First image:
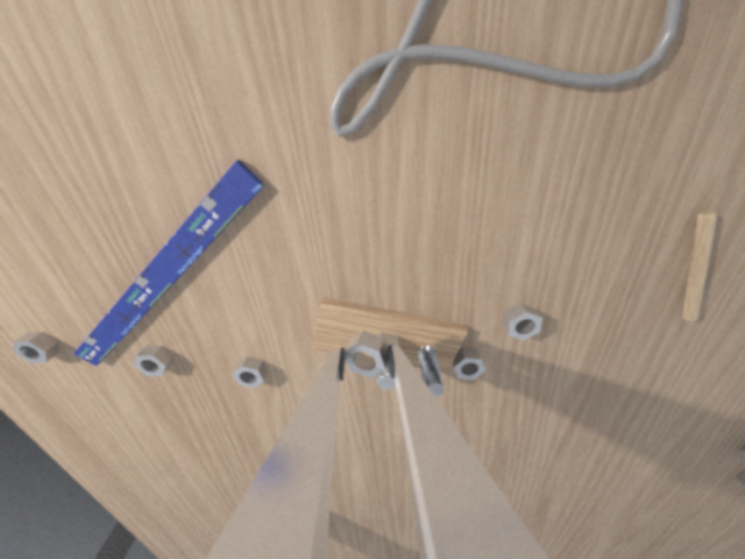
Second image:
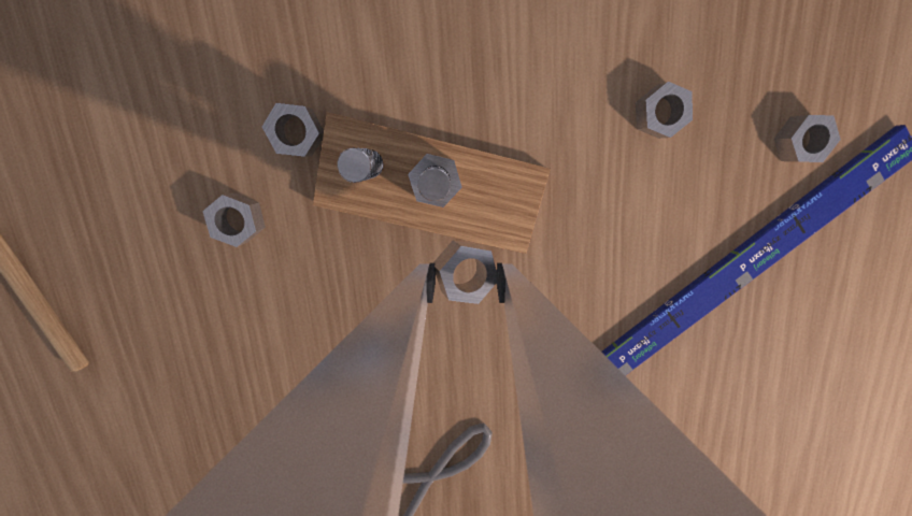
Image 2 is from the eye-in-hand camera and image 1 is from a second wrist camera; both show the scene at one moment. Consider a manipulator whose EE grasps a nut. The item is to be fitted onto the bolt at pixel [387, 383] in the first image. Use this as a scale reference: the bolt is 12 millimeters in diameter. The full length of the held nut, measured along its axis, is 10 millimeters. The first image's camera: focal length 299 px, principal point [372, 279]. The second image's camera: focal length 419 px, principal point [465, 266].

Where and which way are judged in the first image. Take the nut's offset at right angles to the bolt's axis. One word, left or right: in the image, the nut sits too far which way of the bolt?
left

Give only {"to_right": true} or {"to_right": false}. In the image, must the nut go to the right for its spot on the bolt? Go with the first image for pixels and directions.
{"to_right": true}

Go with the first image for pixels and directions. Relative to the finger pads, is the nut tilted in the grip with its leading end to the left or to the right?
right

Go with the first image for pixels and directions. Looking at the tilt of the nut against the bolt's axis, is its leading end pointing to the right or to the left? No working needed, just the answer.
right

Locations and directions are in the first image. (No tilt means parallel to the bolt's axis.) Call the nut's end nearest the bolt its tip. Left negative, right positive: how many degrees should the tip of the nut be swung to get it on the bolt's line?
-16°

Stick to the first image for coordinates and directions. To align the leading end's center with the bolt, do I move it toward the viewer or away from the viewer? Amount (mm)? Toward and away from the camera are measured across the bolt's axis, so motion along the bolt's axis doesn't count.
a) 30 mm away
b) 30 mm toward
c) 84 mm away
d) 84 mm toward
a
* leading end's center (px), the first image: [369, 347]
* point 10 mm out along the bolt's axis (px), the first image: [387, 397]
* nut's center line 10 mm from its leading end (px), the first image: [363, 360]
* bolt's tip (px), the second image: [434, 184]
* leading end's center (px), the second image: [460, 268]
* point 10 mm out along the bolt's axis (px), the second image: [433, 187]
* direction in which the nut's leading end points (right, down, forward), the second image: [-0.32, -0.25, 0.91]
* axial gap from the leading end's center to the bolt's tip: 3 mm
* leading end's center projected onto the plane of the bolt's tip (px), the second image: [460, 265]
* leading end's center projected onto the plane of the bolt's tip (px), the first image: [370, 343]
